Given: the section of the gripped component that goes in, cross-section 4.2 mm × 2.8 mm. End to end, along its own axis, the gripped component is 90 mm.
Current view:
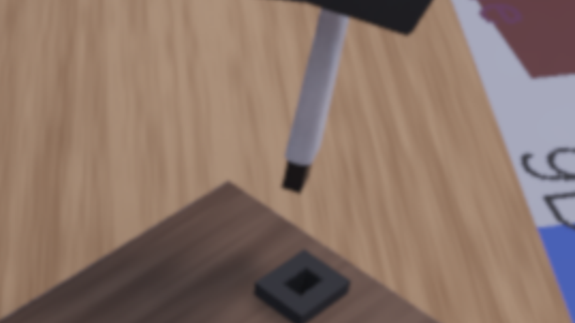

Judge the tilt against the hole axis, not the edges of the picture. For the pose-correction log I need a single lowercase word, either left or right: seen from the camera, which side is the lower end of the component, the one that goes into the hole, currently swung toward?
left
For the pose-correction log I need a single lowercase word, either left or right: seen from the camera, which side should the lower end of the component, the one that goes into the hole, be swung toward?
right
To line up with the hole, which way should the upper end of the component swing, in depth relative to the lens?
Toward the lens
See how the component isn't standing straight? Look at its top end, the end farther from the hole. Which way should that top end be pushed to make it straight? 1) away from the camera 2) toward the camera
2
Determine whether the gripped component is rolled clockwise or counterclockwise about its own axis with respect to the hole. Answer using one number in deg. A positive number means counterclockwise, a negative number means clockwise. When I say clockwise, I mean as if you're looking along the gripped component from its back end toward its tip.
26
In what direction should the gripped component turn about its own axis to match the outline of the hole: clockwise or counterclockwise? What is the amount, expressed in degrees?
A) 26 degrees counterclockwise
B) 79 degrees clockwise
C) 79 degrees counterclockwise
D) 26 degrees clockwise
D
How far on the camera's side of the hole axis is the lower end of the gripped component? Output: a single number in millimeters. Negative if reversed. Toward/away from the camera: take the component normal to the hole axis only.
-8.4
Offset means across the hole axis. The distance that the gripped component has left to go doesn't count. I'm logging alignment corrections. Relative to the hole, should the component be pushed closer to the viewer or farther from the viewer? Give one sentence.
It should be pushed closer to the viewer.
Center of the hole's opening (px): [303, 281]
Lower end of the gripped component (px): [294, 183]
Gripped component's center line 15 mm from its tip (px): [318, 84]
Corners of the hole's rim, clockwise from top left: [283, 283], [305, 267], [322, 279], [300, 295]
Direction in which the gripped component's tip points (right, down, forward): [-0.08, 0.71, 0.70]
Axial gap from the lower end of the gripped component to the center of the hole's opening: 9.5 mm
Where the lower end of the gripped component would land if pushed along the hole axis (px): [286, 236]
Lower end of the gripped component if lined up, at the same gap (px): [312, 228]
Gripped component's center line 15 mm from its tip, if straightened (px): [309, 88]
